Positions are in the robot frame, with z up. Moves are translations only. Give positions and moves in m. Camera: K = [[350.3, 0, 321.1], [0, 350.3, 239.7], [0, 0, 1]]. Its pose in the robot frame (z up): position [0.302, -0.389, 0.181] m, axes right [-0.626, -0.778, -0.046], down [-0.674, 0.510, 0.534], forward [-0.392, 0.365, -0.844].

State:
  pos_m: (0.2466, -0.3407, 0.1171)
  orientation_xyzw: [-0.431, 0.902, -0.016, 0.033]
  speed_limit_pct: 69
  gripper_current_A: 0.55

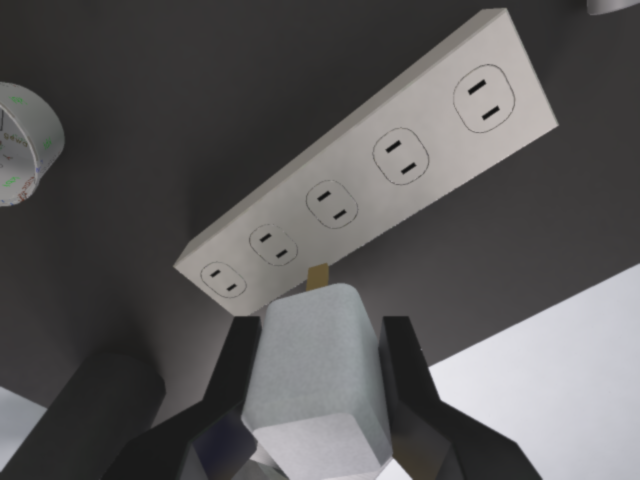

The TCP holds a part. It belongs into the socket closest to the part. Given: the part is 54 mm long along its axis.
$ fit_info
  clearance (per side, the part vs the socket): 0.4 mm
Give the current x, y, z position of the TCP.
(0.2466, -0.3407, 0.1171)
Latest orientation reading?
[-0.431, 0.902, -0.016, 0.033]
